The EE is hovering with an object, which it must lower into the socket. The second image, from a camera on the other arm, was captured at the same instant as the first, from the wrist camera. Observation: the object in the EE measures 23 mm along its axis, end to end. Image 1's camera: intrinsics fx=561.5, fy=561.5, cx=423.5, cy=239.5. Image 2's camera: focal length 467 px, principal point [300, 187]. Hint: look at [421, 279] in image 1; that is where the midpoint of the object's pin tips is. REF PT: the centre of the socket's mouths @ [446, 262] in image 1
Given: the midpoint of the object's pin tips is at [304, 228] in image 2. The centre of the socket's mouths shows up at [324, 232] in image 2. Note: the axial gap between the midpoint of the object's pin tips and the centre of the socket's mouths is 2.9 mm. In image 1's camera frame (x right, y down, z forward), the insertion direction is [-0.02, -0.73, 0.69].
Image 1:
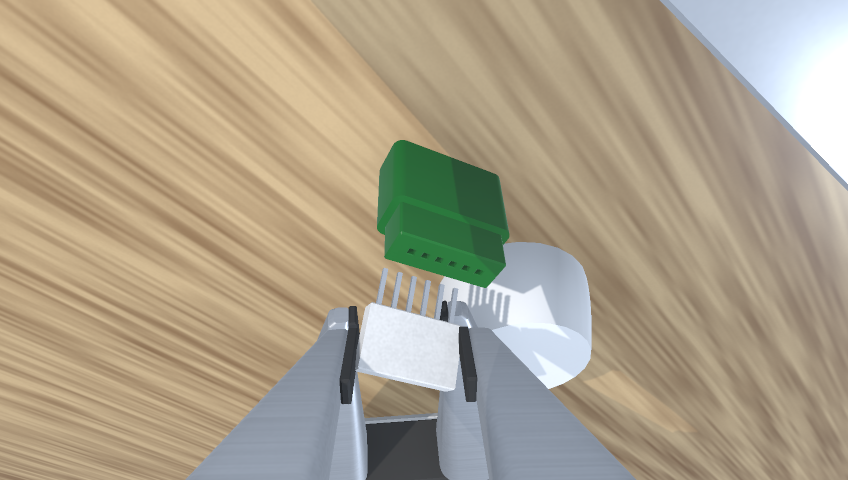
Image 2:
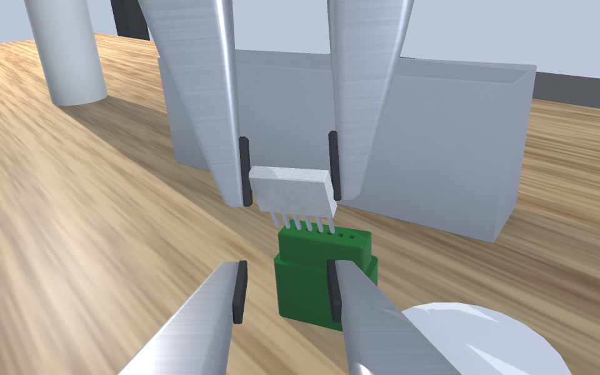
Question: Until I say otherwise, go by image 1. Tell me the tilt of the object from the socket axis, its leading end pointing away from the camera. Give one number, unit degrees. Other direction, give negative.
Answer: -19
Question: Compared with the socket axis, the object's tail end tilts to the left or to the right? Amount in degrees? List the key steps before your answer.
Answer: Leading end at [421, 279]
20 mm back along its center line: [406, 365]
If it were straight, that would be at [423, 354]
The difference has a component of 18.0 px to the left
At about 4.74 px/mm, that's 18.0 / 4.74 = 3.8 mm
Its tail end leans asin(3.8 / 20) = 11° that way, so its leading end points to the right
Answer: 11 degrees left
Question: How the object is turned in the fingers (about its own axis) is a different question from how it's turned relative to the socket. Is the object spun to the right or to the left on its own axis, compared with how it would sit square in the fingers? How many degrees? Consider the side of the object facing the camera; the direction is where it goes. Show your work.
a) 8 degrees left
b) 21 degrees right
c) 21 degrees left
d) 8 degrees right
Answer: Across its leading end, its midline runs from [383, 268] to [457, 289]
Square in the fingers, that would run from [381, 272] to [461, 285]
So it's rolled about 21° to the right
Answer: b
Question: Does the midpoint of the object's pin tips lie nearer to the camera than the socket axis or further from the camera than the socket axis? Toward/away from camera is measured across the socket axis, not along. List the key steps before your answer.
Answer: Image 1: leading end at [421, 279], socket at [446, 262]
Image 2: leading end at [304, 228], socket at [324, 232]
Let g be the gap along the axis, d the offset away from image 1's camera, and s the offset to the right in image 1
s ≈ -5.9 mm
In image 1 it looks 3.4 mm out along the axis: 0.75 g + 0.66 d + 0.02 s = 3.4
In image 2 it looks 1.2 mm out along the axis: 0.86 g - 0.5 d + 0.06 s = 1.2
Solving: g = 3.0 mm, d = 2.0 mm
Answer: Further
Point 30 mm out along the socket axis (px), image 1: [453, 378]
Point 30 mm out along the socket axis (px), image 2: [320, 138]
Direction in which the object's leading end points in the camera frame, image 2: [0.22, 0.69, 0.69]
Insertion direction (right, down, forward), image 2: [0.06, 0.91, 0.42]
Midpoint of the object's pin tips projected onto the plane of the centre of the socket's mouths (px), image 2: [305, 237]
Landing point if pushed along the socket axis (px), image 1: [420, 269]
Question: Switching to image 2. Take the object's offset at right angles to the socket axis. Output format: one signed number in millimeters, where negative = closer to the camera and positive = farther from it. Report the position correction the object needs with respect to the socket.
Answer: 2.5
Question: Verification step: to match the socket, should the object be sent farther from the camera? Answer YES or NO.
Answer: YES
